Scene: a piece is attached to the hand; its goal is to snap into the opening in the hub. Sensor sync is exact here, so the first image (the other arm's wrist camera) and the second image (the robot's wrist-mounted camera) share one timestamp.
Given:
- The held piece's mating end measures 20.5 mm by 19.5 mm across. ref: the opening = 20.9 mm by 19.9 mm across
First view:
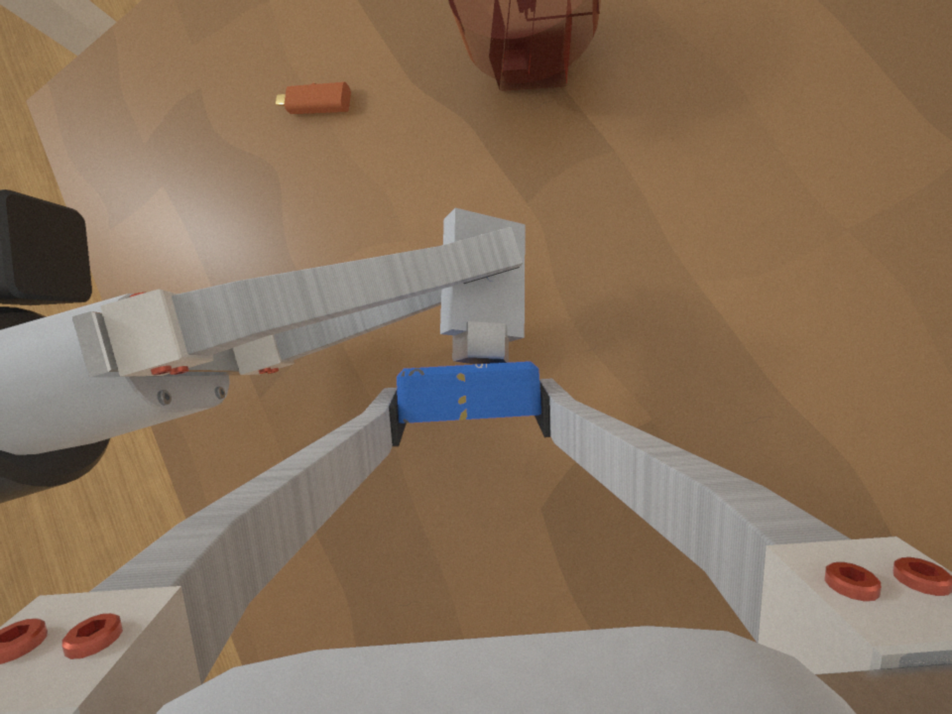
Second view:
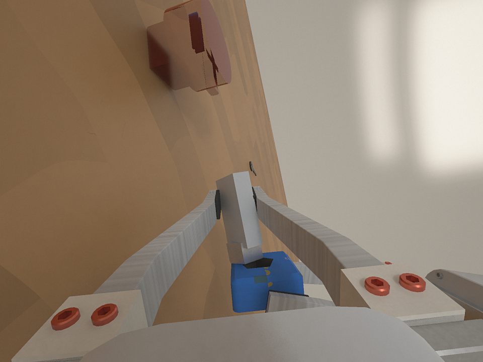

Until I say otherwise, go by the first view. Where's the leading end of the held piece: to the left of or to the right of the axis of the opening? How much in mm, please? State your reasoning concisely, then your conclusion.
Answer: Leading end at x=482, y=361, opening at x=473, y=365
Gap along the axis ≈ 1.3 mm
Pushed straight in, it lands at x=482, y=365
Its miss has a component of 9.0 px to the right
Scale that way ≈ 2.89 px/mm
Offset = 9.0 / 2.89 = 3.1 mm
Answer: Right, 3.1 mm

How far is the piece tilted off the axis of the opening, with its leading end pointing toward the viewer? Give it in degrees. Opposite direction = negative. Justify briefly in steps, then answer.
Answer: Leading end at x=482, y=361
50 mm back along its center line: x=484, y=226
If it were straight, that would be at x=474, y=220
The difference has a component of 4.9 px away from the viewer
At about 0.86 px/mm, that's 4.9 / 0.86 = 5.7 mm
Its rear end leans asin(5.7 / 50) = 7° that way, so its leading end points toward the viewer
Answer: 7

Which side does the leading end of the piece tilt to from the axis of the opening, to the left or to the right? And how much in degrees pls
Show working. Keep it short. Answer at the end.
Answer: Leading end at x=482, y=361
50 mm back along its center line: x=484, y=226
If it were straight, that would be at x=474, y=220
The difference has a component of 10.8 px to the right
At about 2.77 px/mm, that's 10.8 / 2.77 = 3.9 mm
Its rear end leans asin(3.9 / 50) = 4° that way, so its leading end points to the left
Answer: Left, 4 deg

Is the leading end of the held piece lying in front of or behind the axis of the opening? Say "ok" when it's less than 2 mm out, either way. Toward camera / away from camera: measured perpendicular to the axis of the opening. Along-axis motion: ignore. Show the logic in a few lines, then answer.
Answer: The first view: leading end at x=482, y=361, opening at x=473, y=365
The second view: leading end at x=247, y=259, opening at x=257, y=262
Let g be the gap along the axis, d the offset away from the first view's camera, and s the offset to the right in the first view
s ≈ 3.1 mm
In the first view it looks 1.3 mm out along the axis: 1.0 g - 0.01 d = 1.3
In the second view it looks -5.7 mm across the axis (right is positive): -1.0 d - 0.05 s = -5.7
Solving: g = 1.4 mm, d = 5.5 mm
Answer: Behind

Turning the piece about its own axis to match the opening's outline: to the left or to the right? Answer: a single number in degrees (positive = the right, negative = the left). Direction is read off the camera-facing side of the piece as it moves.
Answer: -25
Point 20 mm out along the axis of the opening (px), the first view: x=470, y=306
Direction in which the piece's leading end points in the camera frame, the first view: [-0.02, 0.99, -0.14]
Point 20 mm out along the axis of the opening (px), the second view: x=254, y=228
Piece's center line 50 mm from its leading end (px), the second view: x=231, y=179
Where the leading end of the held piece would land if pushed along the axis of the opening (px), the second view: x=247, y=261

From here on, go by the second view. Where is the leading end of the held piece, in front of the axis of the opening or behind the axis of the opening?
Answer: Behind

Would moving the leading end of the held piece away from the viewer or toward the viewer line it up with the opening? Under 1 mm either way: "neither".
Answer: Toward
